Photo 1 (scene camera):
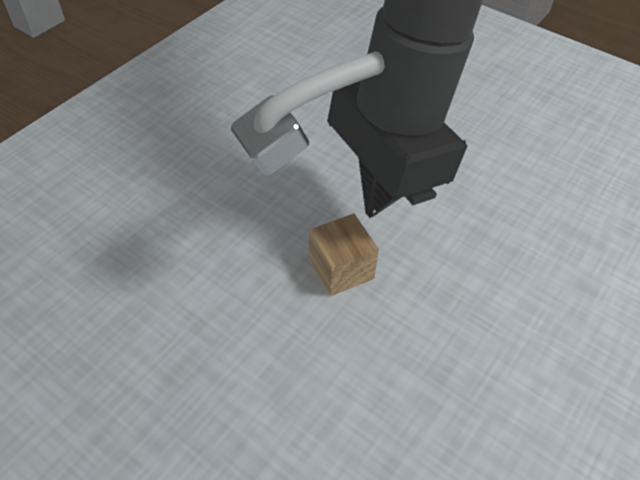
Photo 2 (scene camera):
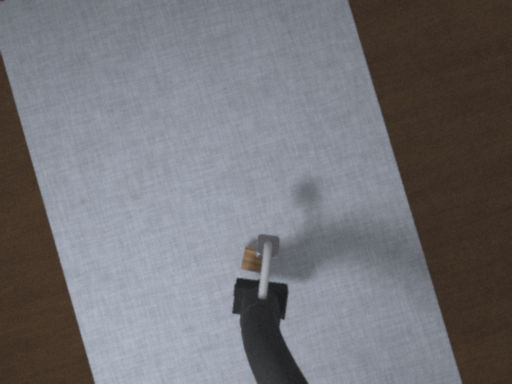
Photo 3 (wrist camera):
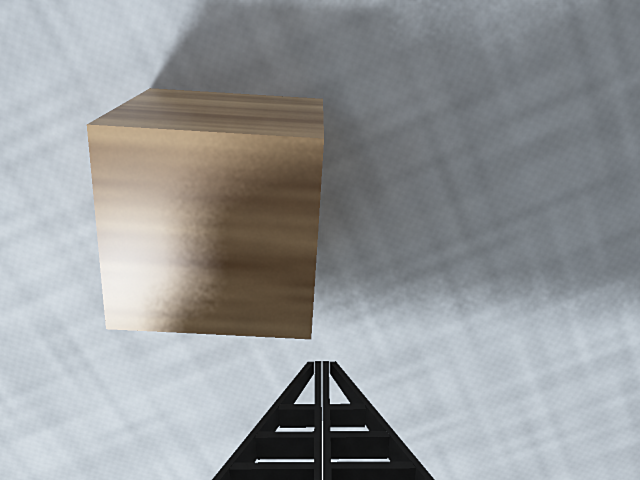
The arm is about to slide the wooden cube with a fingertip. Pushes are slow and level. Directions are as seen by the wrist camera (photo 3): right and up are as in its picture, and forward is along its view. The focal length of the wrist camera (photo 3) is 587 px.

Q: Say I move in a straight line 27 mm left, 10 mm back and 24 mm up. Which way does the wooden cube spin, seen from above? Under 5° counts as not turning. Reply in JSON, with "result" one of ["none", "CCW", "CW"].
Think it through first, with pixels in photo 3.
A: The push goes from [321, 367] to [198, 265].
In photo 3, it goes mostly left.
The center of mass is at [224, 203]. Projected to the push's height, it's at [219, 212].
The push's line passes below the center of mass.
Pushing left, below the center of mass, turns it clockwise.
Answer: {"result": "CW"}
